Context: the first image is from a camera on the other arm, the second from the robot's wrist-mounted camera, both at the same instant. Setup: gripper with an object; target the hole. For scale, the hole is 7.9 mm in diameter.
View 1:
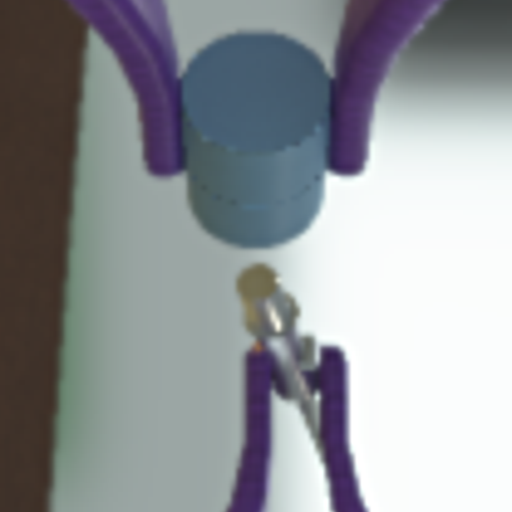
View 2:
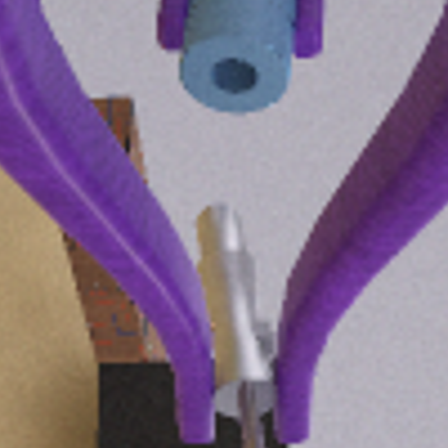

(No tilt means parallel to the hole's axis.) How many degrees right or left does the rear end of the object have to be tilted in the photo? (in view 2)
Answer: 12° left.

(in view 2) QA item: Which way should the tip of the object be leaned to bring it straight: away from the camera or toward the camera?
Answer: The tip should be leaned 4° toward the camera.

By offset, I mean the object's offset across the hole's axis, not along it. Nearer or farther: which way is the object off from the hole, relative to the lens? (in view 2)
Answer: Farther

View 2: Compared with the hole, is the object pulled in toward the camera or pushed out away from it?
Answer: Pushed out
